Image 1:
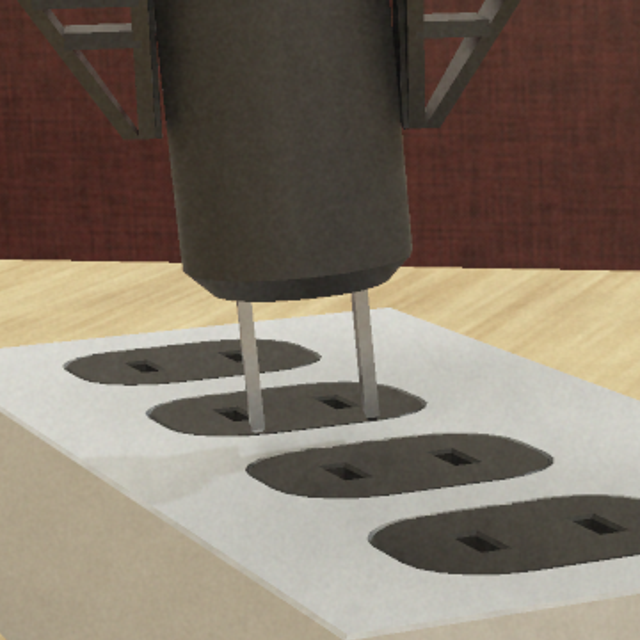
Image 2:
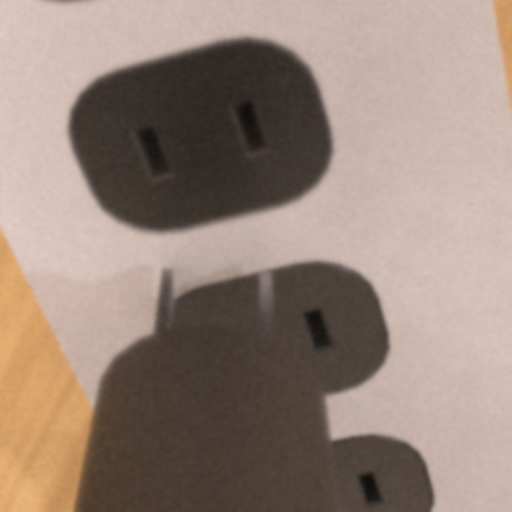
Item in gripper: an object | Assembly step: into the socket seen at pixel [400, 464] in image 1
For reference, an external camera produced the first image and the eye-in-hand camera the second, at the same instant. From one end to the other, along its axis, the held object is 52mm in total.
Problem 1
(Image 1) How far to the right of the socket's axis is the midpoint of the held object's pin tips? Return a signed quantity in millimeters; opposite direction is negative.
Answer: -9

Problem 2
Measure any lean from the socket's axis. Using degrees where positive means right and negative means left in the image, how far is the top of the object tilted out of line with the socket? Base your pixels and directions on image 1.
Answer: -2.8°

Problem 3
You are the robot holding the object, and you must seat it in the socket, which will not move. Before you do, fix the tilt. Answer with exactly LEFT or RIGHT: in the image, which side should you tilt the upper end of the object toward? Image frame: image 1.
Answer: RIGHT
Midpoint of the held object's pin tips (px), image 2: [216, 286]
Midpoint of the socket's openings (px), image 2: [273, 341]
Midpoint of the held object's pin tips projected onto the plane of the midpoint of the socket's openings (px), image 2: [215, 272]

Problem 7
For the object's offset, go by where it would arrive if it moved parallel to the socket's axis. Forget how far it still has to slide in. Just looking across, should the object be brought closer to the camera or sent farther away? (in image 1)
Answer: closer

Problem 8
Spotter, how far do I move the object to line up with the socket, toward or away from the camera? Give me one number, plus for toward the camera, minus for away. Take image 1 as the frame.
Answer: +12 mm
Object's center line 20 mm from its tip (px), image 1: [296, 244]

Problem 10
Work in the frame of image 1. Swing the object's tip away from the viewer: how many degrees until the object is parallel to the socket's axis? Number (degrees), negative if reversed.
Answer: -0.6

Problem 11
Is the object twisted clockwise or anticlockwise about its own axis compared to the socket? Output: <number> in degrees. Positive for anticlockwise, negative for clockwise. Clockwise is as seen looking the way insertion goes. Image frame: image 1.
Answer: -17.2
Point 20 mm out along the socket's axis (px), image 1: [392, 281]
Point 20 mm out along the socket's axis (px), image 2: [289, 480]
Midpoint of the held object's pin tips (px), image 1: [314, 420]
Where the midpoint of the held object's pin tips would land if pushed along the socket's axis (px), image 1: [315, 444]

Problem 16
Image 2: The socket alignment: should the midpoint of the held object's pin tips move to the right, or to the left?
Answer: Right

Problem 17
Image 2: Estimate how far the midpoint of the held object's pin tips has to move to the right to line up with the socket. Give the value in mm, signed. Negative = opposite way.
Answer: 7

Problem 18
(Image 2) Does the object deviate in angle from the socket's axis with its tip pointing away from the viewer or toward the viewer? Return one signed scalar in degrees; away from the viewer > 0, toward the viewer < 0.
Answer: -0.2

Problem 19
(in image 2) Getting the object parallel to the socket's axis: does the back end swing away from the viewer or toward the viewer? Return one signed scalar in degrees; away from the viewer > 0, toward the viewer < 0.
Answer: -0.2
